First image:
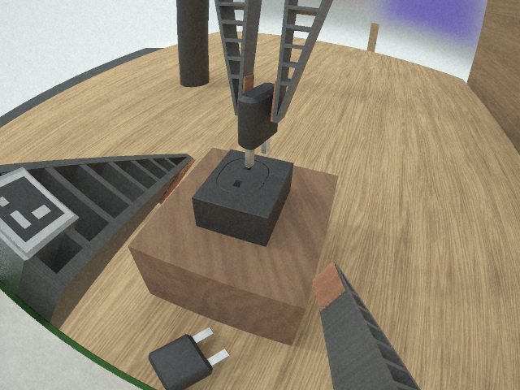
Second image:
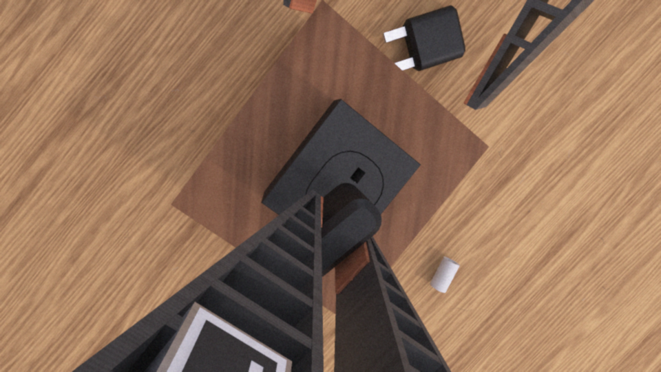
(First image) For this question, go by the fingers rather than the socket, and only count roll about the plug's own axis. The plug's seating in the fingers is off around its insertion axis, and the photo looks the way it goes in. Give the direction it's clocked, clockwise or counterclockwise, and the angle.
clockwise, 13°
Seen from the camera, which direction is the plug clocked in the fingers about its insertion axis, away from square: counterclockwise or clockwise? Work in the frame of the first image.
clockwise
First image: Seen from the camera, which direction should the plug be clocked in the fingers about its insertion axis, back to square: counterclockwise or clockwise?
counterclockwise
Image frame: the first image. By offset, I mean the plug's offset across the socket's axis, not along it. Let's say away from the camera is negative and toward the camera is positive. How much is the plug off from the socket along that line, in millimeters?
-8.7 mm
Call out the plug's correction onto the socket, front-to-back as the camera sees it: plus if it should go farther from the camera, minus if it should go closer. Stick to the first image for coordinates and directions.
-8.7 mm
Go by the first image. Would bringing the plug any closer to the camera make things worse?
No
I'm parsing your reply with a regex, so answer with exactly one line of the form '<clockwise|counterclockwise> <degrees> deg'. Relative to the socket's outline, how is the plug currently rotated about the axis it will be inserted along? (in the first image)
clockwise 13 deg
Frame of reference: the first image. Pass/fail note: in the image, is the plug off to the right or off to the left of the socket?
Off to the right
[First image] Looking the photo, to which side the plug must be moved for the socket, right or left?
Left
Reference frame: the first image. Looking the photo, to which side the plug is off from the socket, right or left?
Right
